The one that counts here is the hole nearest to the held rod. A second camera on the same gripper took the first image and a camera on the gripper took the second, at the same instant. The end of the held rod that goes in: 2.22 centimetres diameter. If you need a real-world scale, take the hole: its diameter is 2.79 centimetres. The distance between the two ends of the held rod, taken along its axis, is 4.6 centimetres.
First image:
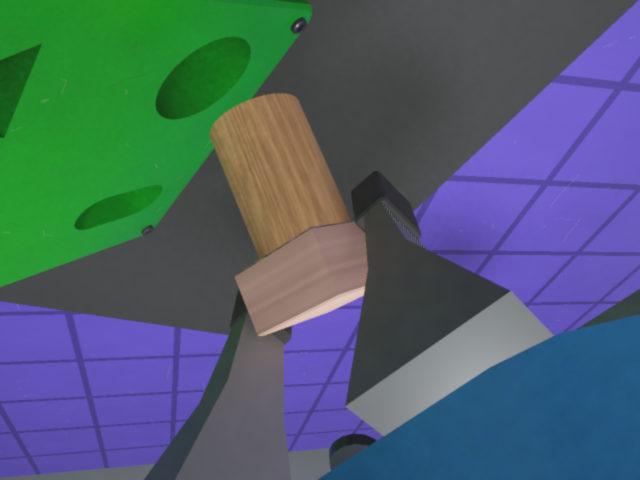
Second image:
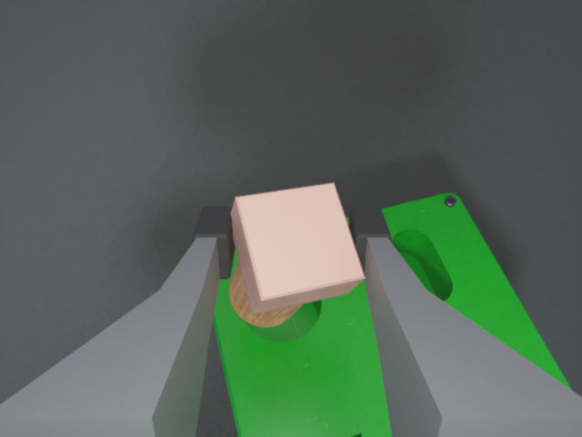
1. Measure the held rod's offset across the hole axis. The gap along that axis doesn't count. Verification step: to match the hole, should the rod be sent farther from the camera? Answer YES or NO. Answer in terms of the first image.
YES
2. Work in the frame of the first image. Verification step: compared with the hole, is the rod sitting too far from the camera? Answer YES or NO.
NO
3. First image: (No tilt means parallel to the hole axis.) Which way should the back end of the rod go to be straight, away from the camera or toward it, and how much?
Away from the camera, 4 degrees.
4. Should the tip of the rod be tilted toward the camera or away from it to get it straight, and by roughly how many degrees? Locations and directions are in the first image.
Toward the camera, 4°
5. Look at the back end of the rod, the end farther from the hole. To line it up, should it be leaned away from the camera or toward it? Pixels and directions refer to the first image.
Away
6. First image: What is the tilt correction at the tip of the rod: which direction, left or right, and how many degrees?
Left, 14°
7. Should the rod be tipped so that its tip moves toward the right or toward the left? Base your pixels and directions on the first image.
Its tip should move toward the left.
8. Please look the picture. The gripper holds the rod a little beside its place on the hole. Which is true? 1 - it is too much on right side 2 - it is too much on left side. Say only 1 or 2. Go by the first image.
1
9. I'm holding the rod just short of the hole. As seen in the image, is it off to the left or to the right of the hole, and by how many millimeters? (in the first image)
To the right, 3 mm
